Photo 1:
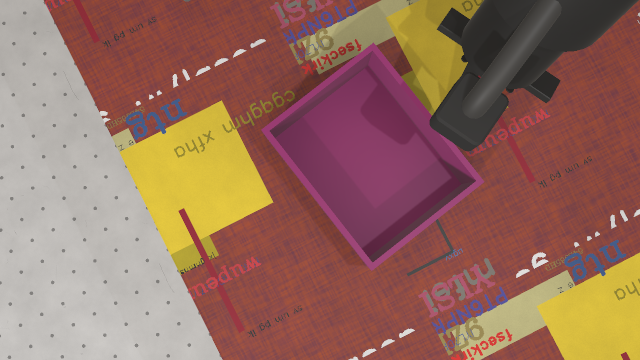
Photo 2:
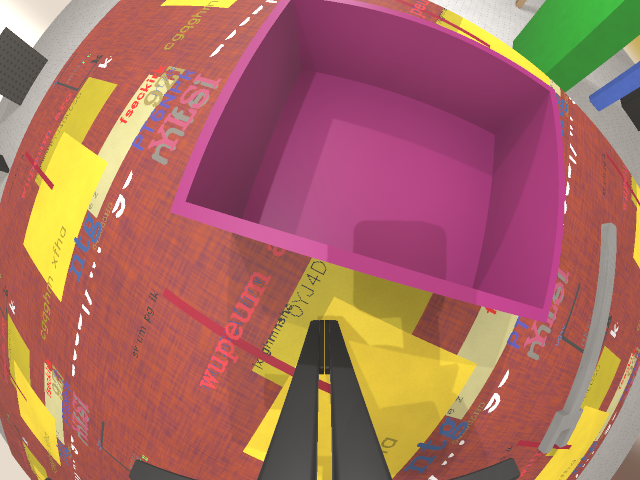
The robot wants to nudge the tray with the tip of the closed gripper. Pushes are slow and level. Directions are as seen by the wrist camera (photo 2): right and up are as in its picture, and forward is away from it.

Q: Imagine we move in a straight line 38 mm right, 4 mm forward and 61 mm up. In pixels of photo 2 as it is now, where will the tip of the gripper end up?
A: [411, 177]

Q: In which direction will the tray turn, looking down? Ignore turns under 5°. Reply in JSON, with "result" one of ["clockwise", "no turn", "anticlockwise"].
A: {"result": "anticlockwise"}

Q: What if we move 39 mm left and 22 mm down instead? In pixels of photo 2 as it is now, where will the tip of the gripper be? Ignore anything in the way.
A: [236, 366]

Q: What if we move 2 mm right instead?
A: [328, 323]

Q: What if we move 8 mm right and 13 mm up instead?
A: [344, 291]
